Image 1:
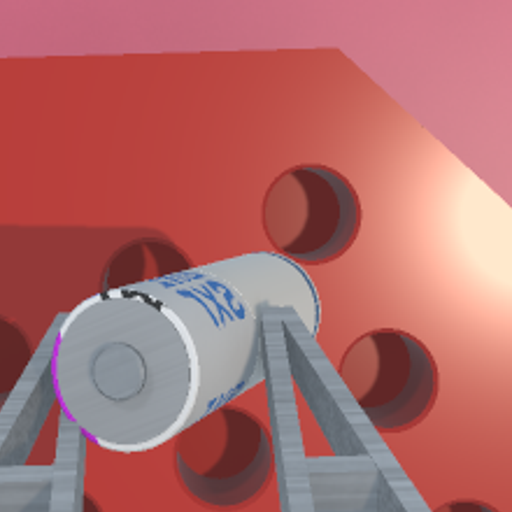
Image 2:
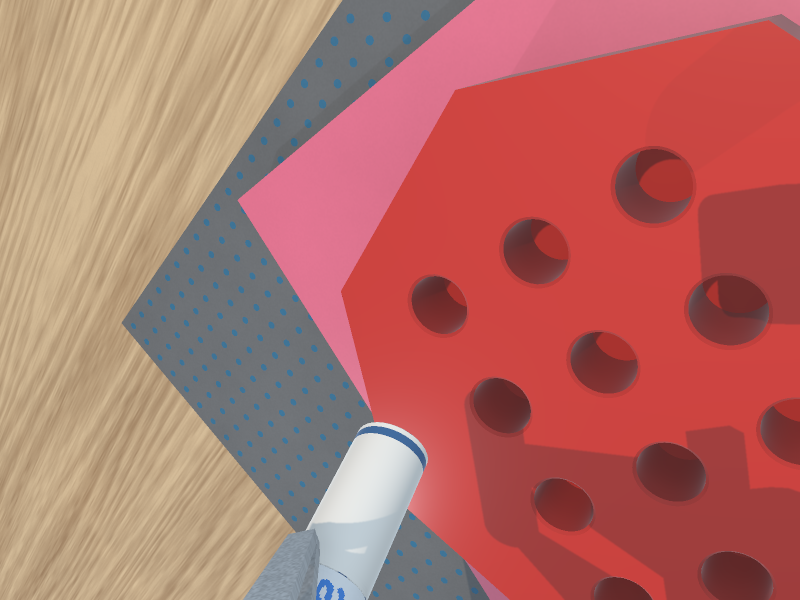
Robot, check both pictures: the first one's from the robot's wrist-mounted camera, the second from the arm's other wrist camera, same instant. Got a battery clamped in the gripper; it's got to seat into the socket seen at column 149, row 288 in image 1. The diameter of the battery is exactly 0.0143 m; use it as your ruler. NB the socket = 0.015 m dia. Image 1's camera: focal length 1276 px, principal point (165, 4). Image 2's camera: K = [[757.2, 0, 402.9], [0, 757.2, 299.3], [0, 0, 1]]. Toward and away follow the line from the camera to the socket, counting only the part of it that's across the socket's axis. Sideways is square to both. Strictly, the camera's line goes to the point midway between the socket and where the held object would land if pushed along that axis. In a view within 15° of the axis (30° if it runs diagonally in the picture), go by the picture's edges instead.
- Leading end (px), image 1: (265, 308)
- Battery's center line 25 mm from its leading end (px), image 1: (206, 334)
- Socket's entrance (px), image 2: (500, 407)
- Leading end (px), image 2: (393, 446)
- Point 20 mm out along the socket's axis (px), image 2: (467, 448)
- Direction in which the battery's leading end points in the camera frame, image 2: [0.36, -0.64, 0.68]
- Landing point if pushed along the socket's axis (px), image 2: (485, 351)
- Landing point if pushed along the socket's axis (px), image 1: (240, 280)
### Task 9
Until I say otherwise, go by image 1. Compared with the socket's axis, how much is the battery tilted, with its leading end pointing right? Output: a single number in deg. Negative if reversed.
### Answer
20
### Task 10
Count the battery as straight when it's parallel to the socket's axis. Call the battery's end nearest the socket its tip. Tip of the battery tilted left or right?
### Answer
Right
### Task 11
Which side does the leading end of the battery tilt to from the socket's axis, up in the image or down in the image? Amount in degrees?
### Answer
1° up
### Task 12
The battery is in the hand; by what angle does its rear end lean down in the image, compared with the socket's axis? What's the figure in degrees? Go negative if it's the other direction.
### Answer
1
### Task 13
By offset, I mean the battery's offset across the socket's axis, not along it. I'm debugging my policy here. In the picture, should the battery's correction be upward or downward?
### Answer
Downward
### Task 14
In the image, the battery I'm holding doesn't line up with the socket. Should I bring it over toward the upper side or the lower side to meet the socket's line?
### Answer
lower
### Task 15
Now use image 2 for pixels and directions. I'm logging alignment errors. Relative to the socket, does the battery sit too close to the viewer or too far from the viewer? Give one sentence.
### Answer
It sits too close to the viewer.
